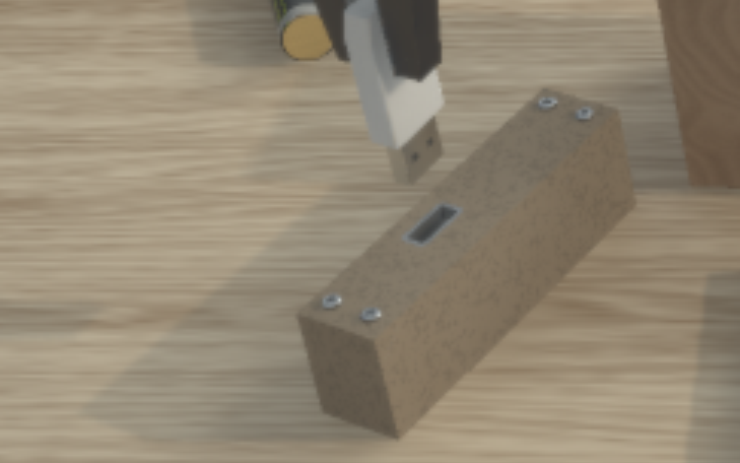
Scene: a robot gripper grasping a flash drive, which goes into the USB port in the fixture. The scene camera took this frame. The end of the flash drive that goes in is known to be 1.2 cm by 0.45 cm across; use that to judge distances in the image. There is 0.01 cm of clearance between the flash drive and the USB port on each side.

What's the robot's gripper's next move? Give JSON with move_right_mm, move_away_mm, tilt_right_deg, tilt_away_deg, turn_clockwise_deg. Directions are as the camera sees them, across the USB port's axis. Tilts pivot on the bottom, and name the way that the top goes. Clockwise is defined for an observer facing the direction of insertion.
{"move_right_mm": 0.0, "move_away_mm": 0.0, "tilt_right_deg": 1, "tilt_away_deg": 2, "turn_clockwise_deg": 1}
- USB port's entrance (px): (432, 224)
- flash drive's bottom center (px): (419, 168)
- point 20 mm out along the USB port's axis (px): (415, 149)
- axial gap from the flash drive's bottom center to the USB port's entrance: 15.1 mm
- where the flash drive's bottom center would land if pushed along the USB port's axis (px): (432, 224)
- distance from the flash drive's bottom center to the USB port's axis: 0.1 mm
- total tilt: 2°
